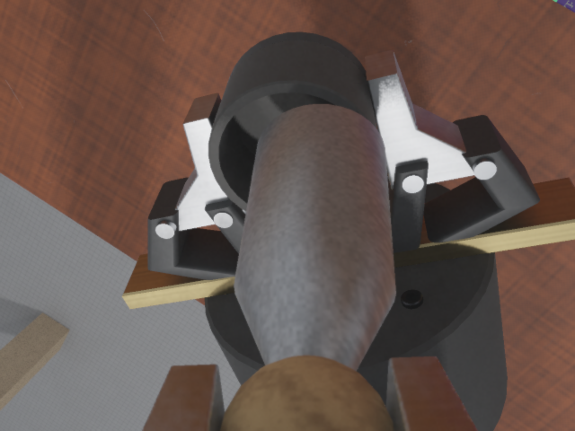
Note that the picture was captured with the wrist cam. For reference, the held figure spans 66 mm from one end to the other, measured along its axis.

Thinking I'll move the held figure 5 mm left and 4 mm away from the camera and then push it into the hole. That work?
No. Swing the held figure's rear end 8° towards the camera, pivoting on its leading end. Then make that move, and guide it straight in.
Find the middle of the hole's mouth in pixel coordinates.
(292, 160)
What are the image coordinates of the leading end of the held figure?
(320, 155)
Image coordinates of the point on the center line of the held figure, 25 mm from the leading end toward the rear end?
(315, 257)
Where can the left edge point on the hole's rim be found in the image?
(218, 154)
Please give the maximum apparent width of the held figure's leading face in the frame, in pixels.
123
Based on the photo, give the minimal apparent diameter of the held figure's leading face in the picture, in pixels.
94
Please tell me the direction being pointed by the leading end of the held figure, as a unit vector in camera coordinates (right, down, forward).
[0.07, -0.73, 0.68]
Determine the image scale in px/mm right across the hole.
5.0
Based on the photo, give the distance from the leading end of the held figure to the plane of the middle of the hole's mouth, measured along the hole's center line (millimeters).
3
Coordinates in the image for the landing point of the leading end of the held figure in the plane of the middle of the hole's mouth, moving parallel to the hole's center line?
(321, 147)
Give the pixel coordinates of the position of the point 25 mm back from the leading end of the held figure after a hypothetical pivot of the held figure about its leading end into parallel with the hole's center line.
(316, 242)
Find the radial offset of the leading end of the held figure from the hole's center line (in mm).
6
